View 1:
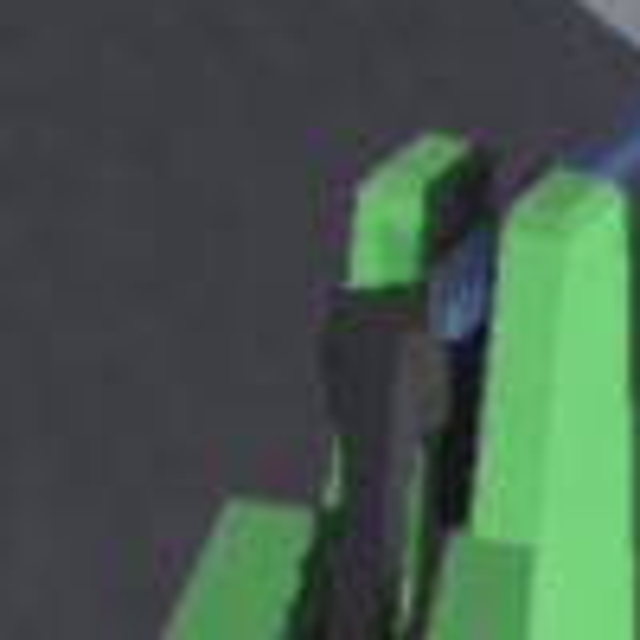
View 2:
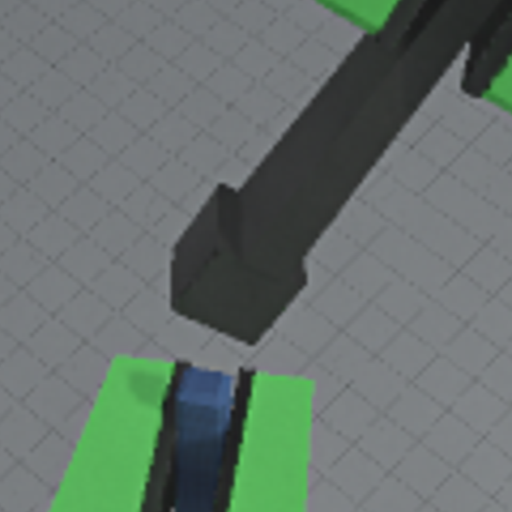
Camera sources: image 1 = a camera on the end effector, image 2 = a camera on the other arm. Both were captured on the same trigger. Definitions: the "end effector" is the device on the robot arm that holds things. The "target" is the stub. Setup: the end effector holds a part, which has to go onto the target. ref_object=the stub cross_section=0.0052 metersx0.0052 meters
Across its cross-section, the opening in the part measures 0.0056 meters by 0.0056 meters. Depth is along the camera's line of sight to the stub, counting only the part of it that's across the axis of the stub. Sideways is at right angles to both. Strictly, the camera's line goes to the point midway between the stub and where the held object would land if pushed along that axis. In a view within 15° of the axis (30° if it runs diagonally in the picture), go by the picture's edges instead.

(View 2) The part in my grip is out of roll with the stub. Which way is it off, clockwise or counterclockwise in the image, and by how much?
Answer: Counterclockwise, by 13°.

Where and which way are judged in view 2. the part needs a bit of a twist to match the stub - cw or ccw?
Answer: cw

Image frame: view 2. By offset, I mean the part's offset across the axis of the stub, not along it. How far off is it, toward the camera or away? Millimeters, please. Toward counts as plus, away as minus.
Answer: -3 mm

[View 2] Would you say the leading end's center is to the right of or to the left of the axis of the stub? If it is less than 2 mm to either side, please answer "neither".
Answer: neither

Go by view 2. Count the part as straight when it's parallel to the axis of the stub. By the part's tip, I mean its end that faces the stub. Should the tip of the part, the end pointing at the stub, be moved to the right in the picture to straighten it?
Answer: Yes

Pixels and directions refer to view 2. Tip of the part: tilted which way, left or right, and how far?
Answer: 29° to the left

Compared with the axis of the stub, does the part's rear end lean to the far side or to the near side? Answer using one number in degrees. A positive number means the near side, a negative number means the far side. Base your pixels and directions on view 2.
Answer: 1

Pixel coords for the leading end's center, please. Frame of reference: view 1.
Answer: (385, 330)

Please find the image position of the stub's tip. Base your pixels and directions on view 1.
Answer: (431, 316)

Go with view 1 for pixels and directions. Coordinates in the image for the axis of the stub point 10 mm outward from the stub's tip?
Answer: (377, 367)

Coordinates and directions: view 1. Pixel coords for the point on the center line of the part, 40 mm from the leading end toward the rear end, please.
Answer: (366, 599)

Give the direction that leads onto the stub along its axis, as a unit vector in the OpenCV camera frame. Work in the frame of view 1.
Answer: [0.47, -0.58, 0.67]

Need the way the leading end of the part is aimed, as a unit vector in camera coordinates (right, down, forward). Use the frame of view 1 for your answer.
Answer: [-0.01, -0.62, 0.78]

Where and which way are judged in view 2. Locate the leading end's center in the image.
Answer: (212, 297)

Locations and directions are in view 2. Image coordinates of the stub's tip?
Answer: (205, 380)

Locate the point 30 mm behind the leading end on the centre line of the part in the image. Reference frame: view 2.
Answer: (387, 74)

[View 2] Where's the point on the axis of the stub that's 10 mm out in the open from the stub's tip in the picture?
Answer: (207, 307)

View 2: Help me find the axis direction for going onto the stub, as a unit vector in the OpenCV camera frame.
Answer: [-0.07, 0.67, 0.74]

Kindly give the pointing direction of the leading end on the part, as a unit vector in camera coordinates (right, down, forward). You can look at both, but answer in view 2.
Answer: [-0.54, 0.56, 0.62]

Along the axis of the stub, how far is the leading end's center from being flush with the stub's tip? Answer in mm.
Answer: 9 mm

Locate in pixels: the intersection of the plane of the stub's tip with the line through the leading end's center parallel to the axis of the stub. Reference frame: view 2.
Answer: (210, 359)

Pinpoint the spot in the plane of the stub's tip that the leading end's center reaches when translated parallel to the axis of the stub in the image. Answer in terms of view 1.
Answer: (432, 287)

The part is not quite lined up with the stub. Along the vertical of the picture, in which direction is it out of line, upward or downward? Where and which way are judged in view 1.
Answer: Upward

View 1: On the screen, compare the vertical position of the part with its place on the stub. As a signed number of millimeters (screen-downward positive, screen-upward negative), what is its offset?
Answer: -2 mm
